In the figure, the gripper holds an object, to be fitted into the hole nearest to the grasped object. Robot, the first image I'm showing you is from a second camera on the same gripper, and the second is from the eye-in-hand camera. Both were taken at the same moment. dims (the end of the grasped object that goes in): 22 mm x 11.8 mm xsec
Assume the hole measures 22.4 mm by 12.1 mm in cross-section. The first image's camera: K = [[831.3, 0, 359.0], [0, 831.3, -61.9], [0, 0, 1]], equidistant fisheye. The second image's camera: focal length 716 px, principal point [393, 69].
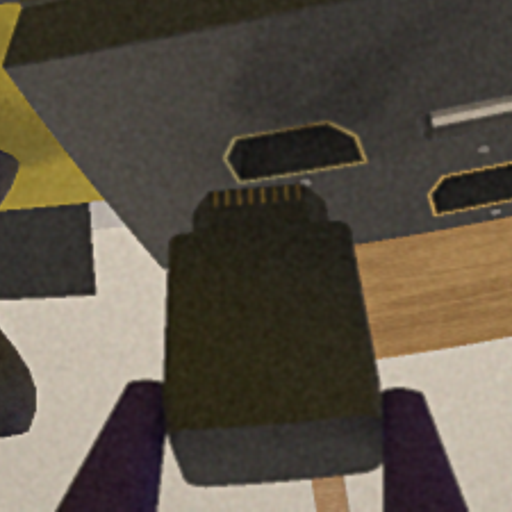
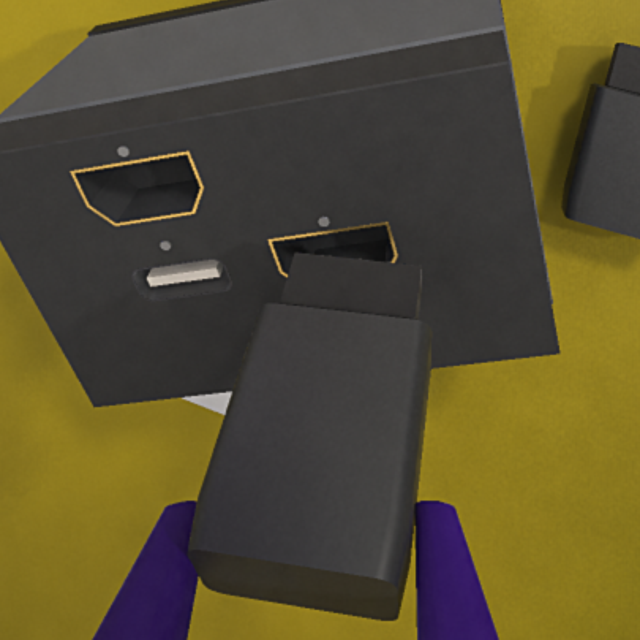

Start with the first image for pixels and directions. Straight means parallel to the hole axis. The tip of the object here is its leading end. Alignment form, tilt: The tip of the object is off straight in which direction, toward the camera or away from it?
The tip is off straight by 13° away from the camera.

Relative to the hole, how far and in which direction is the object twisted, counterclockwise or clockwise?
It's twisted 13° clockwise.

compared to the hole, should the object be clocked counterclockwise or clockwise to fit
counterclockwise

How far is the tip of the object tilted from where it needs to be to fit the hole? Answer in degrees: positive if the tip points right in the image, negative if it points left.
-4°

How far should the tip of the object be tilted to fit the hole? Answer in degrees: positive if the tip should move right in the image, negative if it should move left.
+4°

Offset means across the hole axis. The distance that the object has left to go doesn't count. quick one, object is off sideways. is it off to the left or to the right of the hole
to the left

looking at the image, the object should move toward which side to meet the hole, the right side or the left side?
the right side

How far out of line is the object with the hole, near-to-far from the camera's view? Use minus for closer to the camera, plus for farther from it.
+4.1 mm
